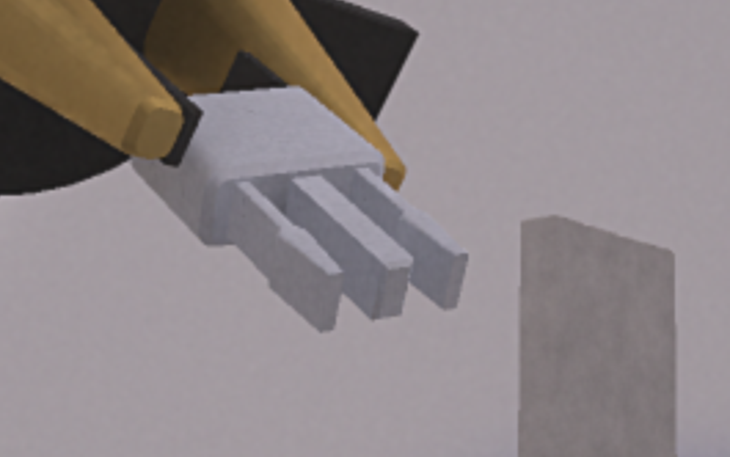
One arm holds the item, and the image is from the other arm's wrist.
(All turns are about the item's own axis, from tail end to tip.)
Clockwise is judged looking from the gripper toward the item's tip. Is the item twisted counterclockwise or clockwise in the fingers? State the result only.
Clockwise
